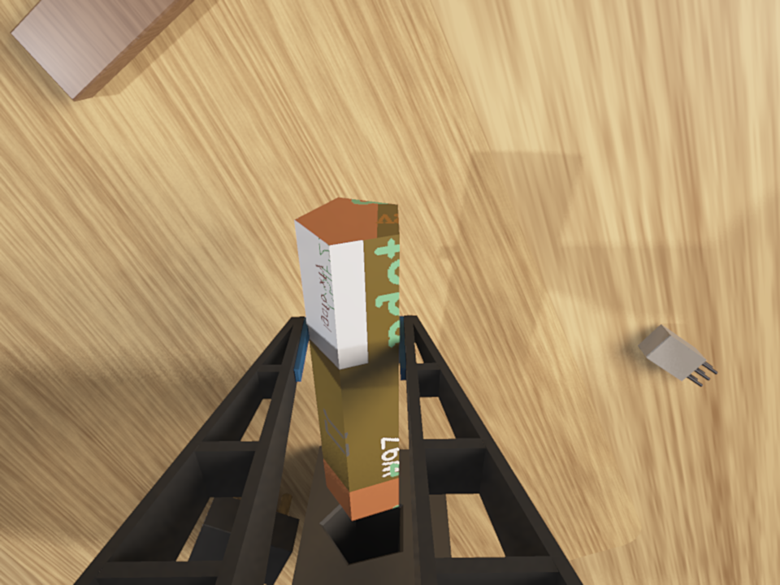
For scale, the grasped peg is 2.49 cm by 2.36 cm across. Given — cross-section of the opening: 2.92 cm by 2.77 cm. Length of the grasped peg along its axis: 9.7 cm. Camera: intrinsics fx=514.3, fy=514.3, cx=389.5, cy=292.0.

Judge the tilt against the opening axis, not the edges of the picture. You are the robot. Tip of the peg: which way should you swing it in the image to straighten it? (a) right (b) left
b
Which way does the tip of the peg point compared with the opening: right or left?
Right
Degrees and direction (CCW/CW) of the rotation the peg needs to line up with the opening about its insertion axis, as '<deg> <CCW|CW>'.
2 CW
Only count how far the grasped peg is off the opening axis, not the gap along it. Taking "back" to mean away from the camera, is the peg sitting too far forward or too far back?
too far forward
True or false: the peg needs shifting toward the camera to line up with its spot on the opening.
False
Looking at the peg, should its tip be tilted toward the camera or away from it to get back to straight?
toward
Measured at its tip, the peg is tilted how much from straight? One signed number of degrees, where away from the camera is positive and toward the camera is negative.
+7°
